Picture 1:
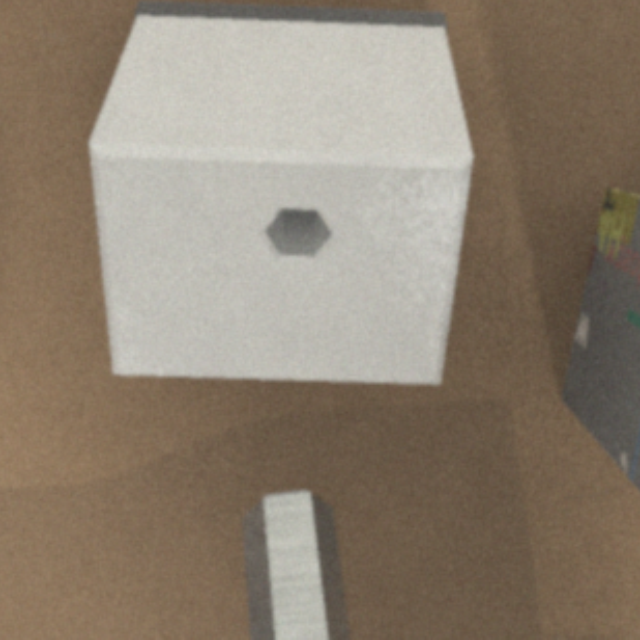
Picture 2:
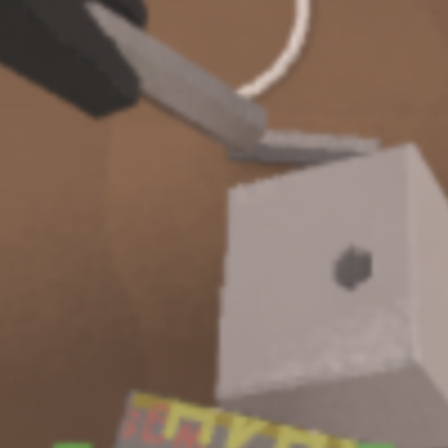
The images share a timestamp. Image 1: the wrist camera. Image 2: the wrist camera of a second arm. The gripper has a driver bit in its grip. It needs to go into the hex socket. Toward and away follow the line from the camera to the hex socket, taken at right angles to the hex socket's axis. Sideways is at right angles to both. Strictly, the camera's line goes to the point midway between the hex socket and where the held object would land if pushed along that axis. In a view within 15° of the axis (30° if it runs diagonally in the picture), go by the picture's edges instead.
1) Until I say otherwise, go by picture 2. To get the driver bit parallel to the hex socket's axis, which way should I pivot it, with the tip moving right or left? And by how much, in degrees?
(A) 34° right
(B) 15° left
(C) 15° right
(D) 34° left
B

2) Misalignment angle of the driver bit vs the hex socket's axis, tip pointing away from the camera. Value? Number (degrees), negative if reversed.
0

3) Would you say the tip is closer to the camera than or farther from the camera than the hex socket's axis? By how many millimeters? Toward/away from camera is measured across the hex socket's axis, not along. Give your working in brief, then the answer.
Picture 2: tip at (249, 131), hex socket at (351, 268)
Picture 1: tip at (287, 507), hex socket at (298, 235)
Let g be the gap along the axis, d the offset away from picture 2's camera, and s the offset to the right in picture 2
s ≈ 0.8 mm
In picture 2 it looks 27.1 mm out along the axis: 0.62 g + 0.78 d = 27.1
In picture 1 it looks 0.0 mm across the axis (right is positive): -0.85 d - 0.53 s = 0.0
Solving: g = 44.3 mm, d = -0.5 mm
=> 0.5 mm closer

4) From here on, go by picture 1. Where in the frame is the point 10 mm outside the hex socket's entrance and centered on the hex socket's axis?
(296, 284)

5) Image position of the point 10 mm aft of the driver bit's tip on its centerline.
(298, 614)

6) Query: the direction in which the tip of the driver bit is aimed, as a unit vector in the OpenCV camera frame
[-0.13, -0.70, 0.70]

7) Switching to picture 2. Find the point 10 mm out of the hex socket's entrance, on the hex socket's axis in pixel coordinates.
(330, 241)

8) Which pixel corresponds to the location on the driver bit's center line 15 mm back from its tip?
(186, 92)

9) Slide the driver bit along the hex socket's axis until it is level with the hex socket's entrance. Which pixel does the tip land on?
(355, 267)

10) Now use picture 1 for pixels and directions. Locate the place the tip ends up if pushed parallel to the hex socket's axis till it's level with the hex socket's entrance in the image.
(298, 229)

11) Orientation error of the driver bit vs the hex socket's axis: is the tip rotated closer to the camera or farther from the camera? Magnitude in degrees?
12° closer

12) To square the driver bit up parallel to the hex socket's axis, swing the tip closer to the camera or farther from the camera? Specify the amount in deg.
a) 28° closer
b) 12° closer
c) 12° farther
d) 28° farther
c
